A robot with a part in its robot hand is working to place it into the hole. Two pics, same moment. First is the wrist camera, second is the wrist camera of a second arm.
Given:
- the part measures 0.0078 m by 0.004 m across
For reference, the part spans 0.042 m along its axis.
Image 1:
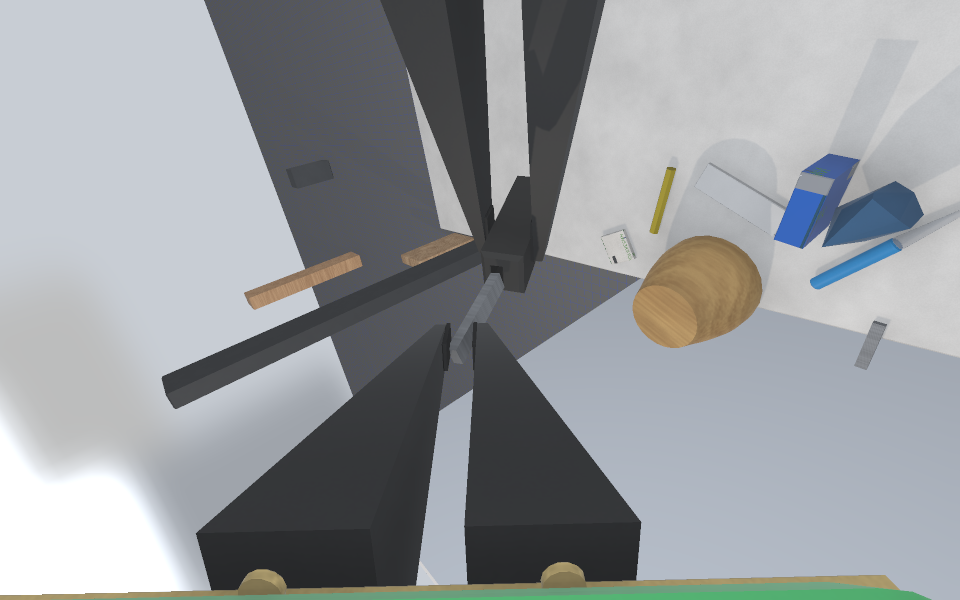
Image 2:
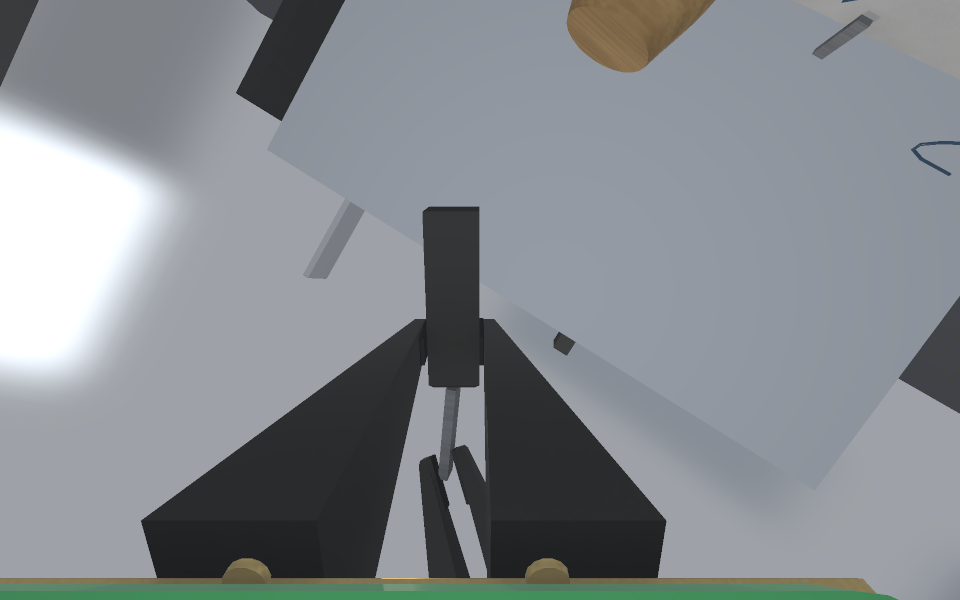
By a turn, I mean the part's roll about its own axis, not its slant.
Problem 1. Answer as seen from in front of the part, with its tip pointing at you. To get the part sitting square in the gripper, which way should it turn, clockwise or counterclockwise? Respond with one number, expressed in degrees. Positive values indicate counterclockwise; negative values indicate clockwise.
+17
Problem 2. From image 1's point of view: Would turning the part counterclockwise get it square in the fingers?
No
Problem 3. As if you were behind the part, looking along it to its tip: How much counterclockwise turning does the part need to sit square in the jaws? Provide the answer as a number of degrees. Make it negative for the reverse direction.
-17
